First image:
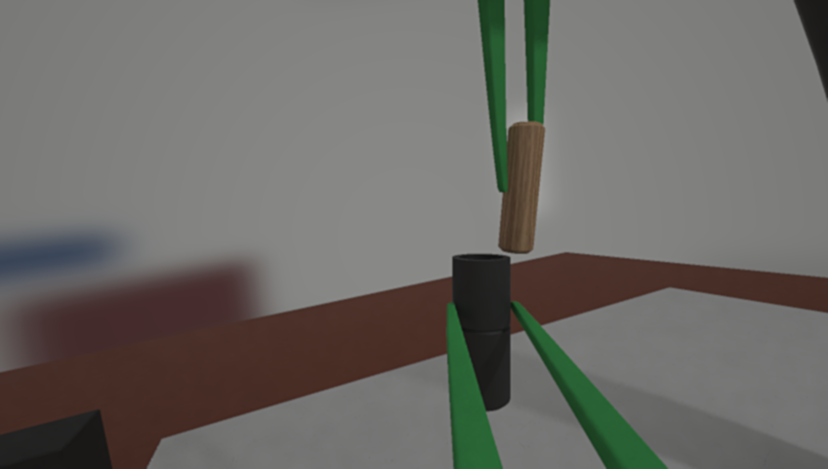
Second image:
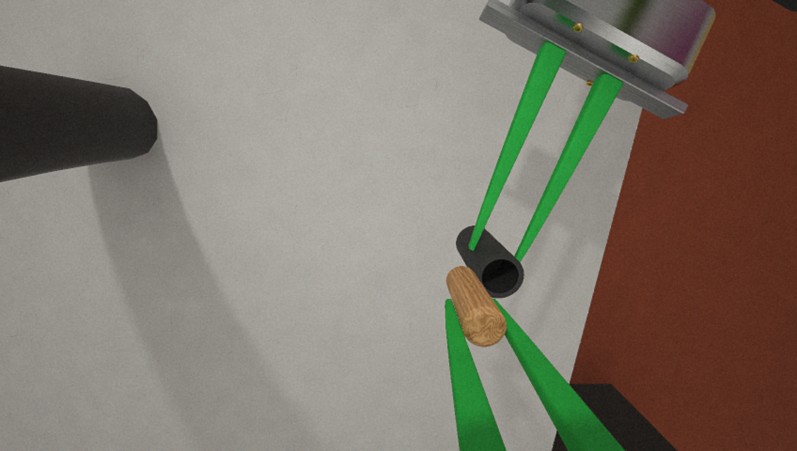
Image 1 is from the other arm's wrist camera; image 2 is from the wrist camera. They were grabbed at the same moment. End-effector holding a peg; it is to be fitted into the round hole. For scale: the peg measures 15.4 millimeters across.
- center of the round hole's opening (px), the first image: [480, 256]
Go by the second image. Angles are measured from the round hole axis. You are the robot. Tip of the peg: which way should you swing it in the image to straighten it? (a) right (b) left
b
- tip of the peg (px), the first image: [515, 251]
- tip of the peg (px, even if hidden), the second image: [460, 279]
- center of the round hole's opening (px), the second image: [500, 276]
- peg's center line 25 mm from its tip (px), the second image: [469, 297]
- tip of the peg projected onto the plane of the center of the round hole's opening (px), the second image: [460, 278]
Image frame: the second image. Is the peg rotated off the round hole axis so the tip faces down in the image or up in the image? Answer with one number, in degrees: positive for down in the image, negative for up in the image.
+5
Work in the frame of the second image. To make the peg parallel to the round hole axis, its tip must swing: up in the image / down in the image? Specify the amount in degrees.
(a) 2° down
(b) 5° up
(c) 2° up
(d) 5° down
b
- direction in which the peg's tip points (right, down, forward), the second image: [0.05, -0.16, 0.99]
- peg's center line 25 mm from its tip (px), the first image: [520, 196]
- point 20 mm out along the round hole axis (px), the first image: [480, 209]
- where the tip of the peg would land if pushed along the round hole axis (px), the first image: [515, 253]
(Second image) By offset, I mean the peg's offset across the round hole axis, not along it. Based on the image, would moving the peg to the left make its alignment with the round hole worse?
Yes
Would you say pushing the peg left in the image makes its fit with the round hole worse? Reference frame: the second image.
Yes
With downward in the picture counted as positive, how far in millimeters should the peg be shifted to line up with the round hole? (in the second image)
-1.4 mm
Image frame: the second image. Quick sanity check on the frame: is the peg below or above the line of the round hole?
Below
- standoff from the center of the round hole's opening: 0.7 mm
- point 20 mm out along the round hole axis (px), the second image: [513, 293]
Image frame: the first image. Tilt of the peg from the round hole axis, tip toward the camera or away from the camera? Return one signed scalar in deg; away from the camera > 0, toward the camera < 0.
+2
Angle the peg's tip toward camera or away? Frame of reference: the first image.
toward
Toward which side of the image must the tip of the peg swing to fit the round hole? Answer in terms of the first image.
Right
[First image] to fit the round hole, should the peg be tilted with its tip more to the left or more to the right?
right
